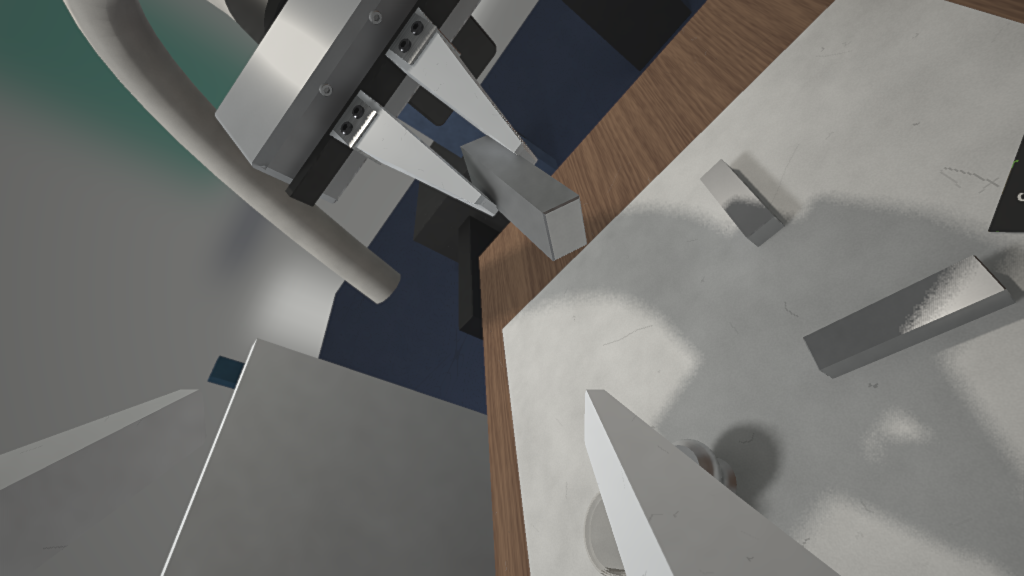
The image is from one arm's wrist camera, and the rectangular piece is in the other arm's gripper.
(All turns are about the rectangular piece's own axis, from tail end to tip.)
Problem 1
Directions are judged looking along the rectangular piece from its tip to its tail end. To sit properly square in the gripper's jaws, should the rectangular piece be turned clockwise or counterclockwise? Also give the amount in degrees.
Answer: counterclockwise, 32 deg
